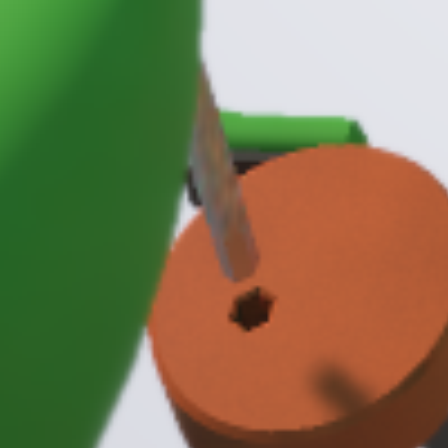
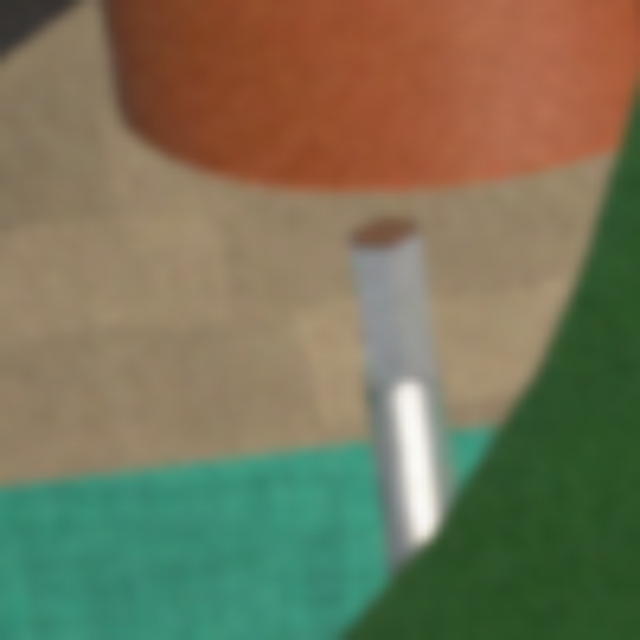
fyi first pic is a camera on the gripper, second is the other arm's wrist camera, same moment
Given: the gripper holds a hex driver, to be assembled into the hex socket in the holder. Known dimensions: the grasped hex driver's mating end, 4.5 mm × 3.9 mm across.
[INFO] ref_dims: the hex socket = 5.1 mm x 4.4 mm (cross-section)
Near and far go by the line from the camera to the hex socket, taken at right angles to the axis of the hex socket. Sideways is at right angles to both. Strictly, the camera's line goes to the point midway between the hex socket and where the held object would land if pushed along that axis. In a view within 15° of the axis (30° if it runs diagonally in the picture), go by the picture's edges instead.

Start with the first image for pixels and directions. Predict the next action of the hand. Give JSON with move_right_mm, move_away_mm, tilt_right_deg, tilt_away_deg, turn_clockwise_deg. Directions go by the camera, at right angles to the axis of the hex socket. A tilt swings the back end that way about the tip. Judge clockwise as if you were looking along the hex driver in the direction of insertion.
{"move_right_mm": -0.2, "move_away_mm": 0.1, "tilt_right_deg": 0, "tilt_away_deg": 0, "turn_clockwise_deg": 0}
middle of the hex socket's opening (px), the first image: x=252, y=309
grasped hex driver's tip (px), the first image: x=241, y=267
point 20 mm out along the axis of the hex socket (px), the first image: x=226, y=221
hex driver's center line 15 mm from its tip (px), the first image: x=221, y=198
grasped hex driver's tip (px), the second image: x=384, y=230
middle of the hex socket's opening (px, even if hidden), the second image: x=364, y=90
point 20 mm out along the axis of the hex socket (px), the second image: x=400, y=374
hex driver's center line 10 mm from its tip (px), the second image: x=401, y=369
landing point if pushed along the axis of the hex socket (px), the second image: x=366, y=88
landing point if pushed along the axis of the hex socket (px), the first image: x=254, y=309
